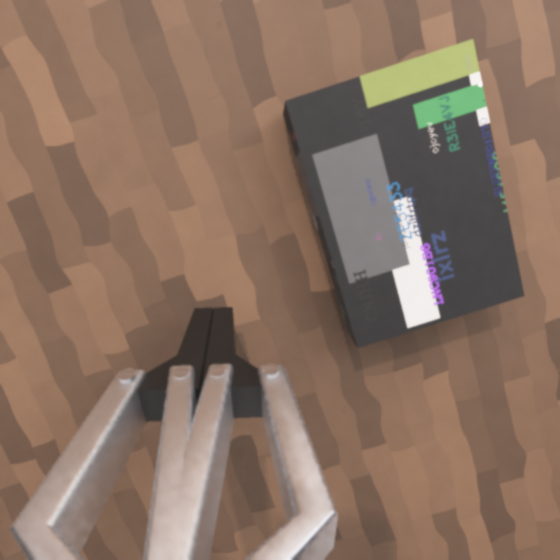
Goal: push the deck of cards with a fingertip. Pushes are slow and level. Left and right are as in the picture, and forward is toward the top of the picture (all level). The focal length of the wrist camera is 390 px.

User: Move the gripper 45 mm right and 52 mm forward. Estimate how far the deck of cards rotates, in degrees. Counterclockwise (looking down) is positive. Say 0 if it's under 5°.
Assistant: -16
